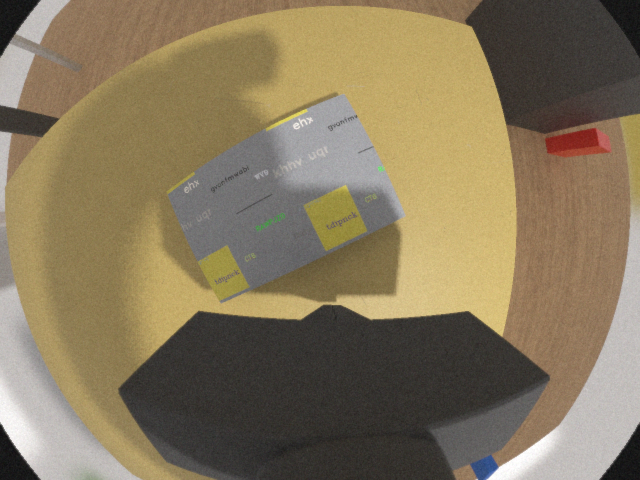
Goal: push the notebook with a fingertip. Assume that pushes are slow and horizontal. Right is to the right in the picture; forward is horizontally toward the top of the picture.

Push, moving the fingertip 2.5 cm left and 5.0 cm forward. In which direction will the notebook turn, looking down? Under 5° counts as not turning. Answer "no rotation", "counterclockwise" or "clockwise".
no rotation

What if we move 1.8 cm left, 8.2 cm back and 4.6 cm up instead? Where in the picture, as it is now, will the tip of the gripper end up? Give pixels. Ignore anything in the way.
(305, 434)
